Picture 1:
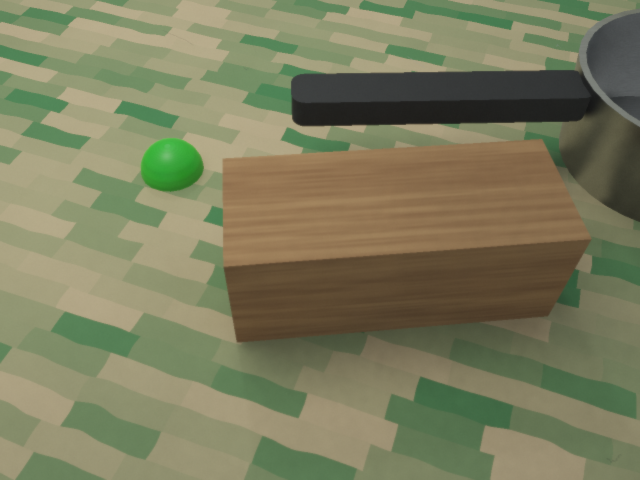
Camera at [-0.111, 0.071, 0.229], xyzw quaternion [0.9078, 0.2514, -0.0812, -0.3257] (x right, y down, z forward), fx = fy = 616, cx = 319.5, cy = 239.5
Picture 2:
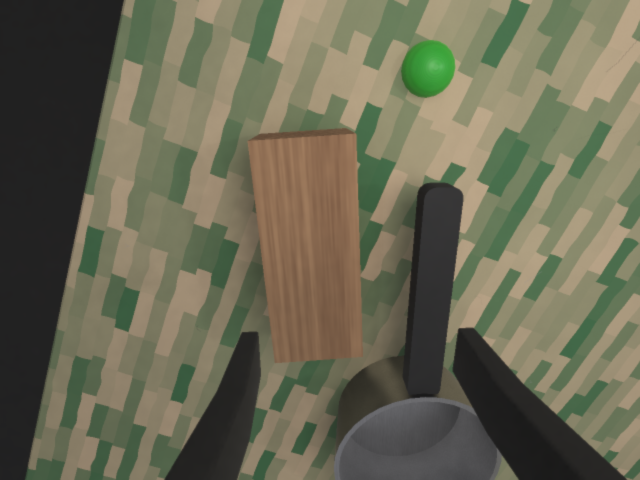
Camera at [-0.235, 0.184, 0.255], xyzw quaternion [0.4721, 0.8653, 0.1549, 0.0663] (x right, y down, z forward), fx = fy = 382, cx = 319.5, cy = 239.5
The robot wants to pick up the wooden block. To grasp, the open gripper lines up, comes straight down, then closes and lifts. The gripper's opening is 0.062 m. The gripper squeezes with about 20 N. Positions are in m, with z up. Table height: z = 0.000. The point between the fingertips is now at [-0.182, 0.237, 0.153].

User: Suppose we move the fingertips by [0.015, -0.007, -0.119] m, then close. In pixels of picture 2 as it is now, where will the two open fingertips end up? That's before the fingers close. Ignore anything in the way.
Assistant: [259, 248] and [360, 247]

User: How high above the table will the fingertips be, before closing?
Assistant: 0.034 m

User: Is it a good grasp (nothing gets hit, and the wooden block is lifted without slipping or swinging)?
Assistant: Yes
